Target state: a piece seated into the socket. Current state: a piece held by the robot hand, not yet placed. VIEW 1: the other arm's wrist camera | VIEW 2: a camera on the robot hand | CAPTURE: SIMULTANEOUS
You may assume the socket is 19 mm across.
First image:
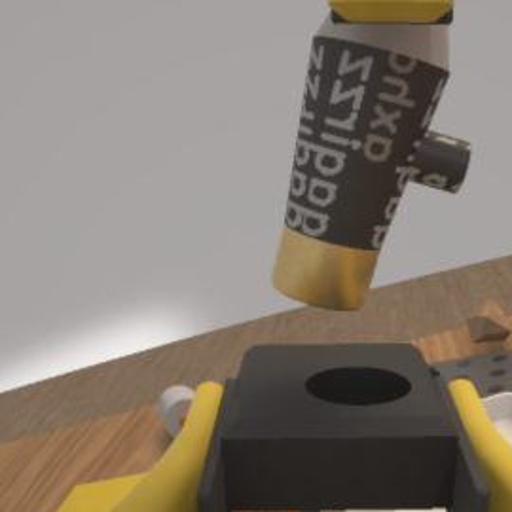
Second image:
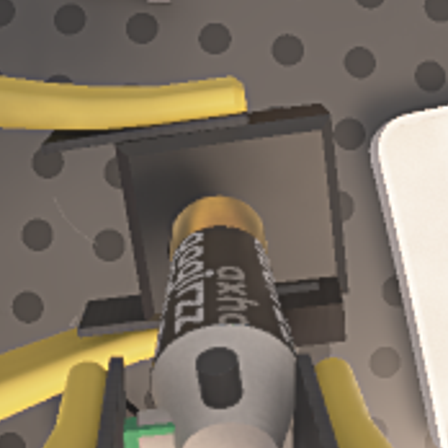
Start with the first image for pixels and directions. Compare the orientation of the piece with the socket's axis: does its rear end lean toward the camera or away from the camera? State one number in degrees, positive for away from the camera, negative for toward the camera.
-2

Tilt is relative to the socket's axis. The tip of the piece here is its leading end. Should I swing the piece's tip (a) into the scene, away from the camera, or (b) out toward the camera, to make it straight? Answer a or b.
b

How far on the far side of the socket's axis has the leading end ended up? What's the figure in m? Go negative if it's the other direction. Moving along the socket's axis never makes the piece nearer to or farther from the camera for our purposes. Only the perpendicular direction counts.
0.0007

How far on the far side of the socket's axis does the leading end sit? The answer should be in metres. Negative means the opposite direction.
0.0007

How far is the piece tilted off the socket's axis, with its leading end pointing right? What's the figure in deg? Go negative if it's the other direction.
-15

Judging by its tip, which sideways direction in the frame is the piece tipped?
Left
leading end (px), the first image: [317, 293]
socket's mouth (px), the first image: [358, 384]
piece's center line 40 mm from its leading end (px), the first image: [379, 63]
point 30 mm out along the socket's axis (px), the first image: [359, 214]
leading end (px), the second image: [218, 234]
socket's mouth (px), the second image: [214, 245]
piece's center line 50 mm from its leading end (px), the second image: [227, 424]
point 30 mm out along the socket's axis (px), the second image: [221, 298]
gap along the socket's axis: 0.0164 m
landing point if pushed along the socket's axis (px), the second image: [214, 210]
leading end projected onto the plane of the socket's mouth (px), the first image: [318, 383]
